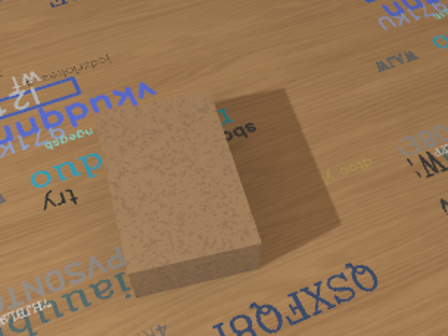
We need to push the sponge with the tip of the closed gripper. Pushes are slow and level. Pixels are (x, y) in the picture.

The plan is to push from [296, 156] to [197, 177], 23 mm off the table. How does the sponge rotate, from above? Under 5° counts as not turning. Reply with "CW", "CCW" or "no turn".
no turn
